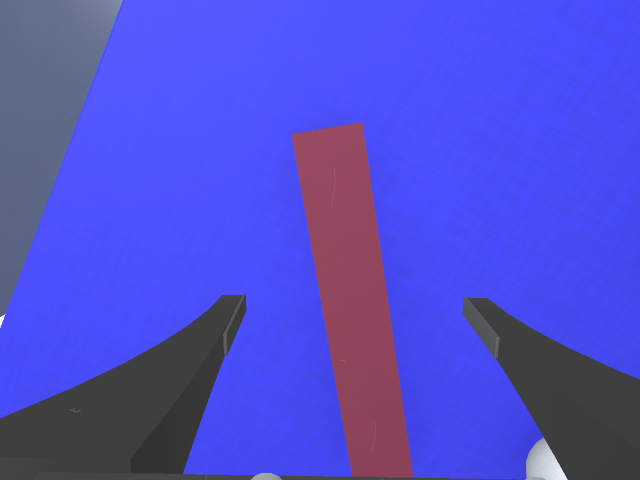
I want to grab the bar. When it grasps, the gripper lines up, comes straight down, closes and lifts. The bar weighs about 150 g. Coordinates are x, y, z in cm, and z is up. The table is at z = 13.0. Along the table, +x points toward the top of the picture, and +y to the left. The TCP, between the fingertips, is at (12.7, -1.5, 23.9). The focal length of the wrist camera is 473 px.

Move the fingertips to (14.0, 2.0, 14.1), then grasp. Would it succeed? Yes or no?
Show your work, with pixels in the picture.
Open fingertips: (208, 211) and (344, 213)
Their height above the table: 1.1 cm
Way in: a finger hits the bar at (346, 211).
Answer: No

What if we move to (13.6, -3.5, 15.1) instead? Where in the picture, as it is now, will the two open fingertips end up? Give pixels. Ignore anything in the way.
(312, 223) and (453, 224)

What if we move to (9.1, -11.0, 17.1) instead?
(466, 324) and (614, 325)

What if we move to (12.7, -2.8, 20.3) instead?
(293, 270) and (470, 272)

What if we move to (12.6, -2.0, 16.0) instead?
(281, 248) and (426, 249)
